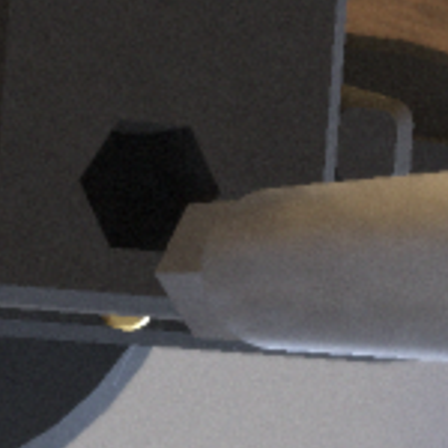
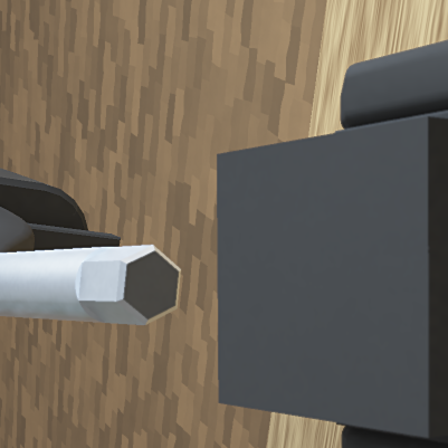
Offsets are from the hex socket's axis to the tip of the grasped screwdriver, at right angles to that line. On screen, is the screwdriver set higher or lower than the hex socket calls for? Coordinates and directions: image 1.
lower
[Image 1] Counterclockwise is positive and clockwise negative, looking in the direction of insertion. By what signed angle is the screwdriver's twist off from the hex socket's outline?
+7°
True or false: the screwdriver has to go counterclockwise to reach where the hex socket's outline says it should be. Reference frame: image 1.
False.
